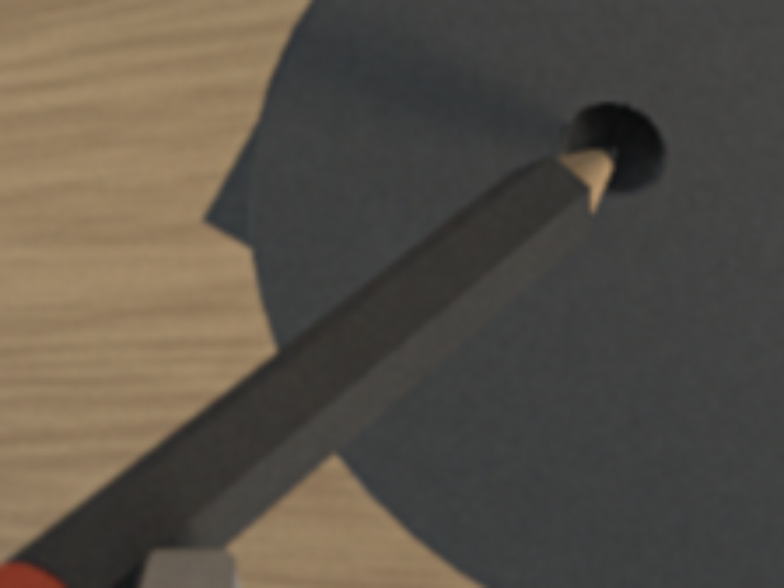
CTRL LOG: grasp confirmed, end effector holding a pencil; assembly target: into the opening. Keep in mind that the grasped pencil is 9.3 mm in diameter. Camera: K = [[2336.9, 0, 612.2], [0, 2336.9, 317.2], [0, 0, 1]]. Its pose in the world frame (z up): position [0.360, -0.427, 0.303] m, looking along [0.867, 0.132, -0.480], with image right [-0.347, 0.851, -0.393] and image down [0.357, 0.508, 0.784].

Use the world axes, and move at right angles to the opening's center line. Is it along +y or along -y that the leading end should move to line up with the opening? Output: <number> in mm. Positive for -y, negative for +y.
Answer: +0.1
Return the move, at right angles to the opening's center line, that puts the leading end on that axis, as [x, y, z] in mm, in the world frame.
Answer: [-0.1, -0.1, -0.1]
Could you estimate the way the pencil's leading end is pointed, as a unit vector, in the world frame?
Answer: [0.39, 0.27, -0.88]
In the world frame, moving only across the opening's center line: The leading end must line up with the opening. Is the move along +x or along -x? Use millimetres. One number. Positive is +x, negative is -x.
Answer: -0.1
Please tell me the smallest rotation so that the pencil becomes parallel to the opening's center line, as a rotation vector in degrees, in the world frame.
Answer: [-14, -2, -7]
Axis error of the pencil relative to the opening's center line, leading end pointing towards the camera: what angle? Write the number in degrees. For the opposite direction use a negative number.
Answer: 0
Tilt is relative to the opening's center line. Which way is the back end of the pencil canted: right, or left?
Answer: It's canted left.
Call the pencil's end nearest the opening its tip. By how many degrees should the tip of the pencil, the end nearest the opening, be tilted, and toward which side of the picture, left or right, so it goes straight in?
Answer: 16° to the left
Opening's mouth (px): (613, 149)
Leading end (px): (612, 152)
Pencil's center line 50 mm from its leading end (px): (336, 376)
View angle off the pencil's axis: 35°
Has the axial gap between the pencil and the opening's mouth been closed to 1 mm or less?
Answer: Yes
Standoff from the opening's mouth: 0.3 mm
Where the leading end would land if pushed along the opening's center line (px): (613, 150)
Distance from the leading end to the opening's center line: 0.2 mm
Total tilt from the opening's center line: 16°
